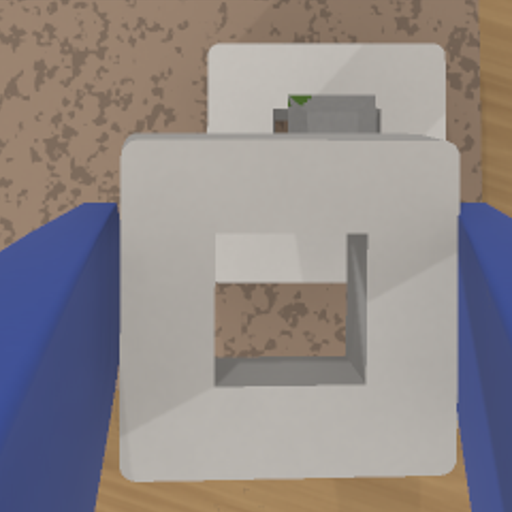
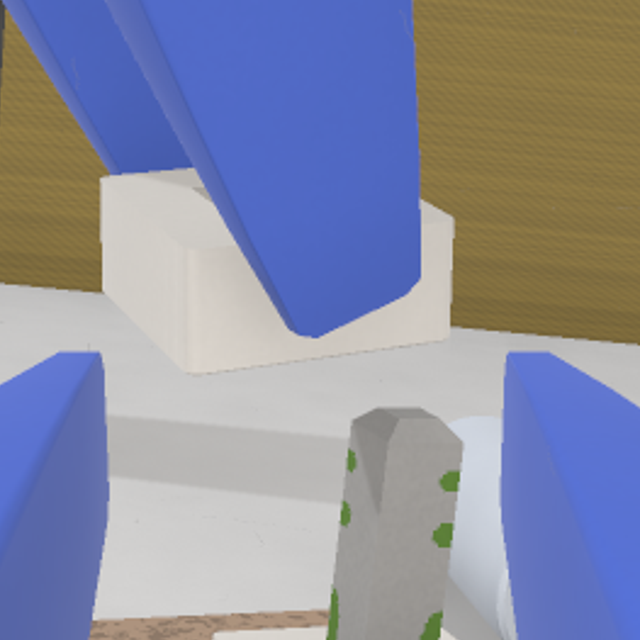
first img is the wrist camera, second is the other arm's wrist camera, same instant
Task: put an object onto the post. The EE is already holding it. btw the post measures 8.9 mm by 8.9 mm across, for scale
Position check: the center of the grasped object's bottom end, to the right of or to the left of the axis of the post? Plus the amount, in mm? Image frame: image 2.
left, 15.6 mm
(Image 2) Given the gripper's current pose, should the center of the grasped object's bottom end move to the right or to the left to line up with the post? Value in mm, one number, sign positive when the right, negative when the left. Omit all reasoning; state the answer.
15.6
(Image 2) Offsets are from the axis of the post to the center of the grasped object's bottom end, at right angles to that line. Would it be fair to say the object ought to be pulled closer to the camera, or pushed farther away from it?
pushed
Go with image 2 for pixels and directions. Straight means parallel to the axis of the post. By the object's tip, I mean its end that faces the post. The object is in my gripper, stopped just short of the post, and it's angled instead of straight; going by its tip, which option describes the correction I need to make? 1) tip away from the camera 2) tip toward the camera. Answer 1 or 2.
2
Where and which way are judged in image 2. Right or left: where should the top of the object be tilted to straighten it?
right
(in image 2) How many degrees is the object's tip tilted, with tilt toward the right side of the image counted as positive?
5°
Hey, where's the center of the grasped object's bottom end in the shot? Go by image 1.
[277, 287]
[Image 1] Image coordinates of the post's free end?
[332, 136]
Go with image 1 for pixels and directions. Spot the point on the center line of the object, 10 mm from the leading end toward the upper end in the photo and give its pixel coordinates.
[288, 304]
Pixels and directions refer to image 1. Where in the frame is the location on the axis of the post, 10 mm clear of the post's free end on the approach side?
[334, 125]
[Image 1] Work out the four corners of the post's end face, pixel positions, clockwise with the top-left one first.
[307, 112], [356, 112], [357, 161], [307, 161]
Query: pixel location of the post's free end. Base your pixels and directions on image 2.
[409, 413]
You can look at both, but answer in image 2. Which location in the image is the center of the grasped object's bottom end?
[270, 314]
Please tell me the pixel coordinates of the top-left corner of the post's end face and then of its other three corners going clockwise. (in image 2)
[378, 407], [419, 407], [440, 418], [399, 418]
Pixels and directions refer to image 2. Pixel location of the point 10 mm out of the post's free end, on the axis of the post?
[420, 319]
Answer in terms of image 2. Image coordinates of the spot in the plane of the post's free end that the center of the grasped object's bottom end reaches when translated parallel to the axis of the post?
[261, 399]
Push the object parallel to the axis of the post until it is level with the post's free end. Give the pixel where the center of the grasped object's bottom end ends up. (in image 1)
[278, 287]
